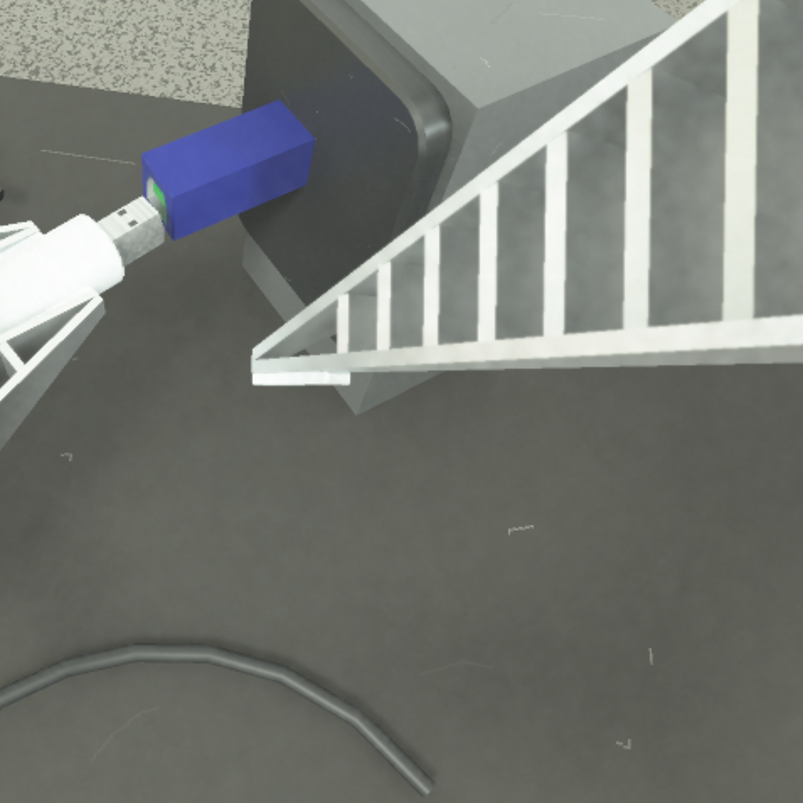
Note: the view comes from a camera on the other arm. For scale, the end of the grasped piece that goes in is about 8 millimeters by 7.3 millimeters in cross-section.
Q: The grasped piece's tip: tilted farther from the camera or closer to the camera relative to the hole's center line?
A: farther

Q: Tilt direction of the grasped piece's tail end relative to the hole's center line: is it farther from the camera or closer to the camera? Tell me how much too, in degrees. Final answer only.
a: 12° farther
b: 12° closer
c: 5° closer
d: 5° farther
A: c

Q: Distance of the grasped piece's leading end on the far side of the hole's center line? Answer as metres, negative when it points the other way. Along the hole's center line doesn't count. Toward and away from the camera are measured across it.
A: -0.0051

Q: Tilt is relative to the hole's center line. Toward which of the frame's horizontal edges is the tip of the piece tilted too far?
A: Toward the top edge

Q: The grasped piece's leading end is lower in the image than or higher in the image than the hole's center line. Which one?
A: lower

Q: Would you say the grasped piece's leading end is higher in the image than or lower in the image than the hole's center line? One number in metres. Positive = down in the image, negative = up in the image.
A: +0.0030

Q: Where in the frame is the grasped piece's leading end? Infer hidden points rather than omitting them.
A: [152, 217]

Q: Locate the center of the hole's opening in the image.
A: [156, 198]

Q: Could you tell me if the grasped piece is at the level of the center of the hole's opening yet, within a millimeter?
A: no

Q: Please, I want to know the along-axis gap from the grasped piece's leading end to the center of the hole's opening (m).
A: 0.0040 m

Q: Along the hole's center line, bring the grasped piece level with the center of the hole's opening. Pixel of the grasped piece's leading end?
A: [170, 209]

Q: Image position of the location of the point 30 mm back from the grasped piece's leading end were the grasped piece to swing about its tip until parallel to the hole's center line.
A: [11, 275]
